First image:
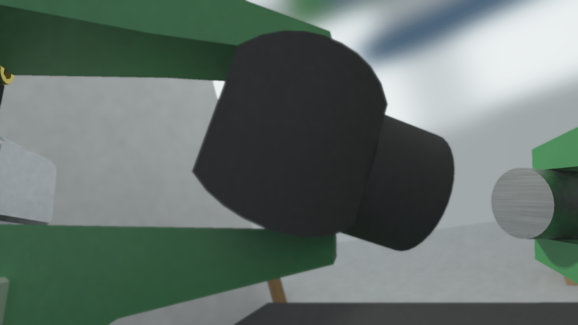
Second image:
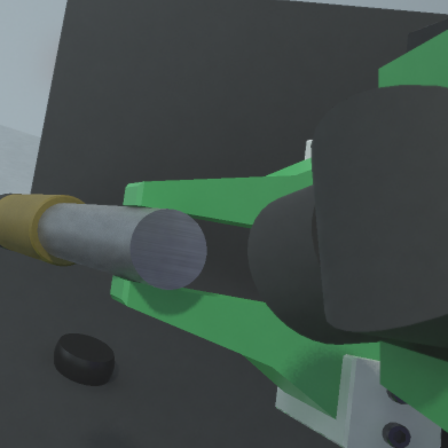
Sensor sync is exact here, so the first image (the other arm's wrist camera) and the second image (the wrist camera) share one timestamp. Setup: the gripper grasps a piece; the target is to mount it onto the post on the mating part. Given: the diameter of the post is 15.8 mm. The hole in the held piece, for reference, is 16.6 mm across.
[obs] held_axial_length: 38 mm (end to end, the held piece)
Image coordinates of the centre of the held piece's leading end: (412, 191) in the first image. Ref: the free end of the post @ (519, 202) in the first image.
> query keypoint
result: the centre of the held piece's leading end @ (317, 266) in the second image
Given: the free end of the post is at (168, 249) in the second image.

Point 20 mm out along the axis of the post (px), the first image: (441, 199)
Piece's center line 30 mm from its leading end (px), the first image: (259, 137)
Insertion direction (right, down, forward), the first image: [0.97, 0.06, 0.22]
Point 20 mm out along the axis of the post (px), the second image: (229, 259)
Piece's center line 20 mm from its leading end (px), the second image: (436, 239)
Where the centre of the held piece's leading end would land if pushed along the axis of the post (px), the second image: (201, 248)
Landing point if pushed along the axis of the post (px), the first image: (547, 197)

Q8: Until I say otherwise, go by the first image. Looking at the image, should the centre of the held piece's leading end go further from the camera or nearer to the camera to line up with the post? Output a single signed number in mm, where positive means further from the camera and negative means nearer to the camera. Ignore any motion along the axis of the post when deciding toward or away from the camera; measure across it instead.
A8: 7

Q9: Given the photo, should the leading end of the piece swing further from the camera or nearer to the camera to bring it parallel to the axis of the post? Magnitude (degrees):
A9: Further, 1°

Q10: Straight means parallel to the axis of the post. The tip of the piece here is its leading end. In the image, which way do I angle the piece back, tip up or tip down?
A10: Tip up

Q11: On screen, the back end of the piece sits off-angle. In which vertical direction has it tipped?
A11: Up
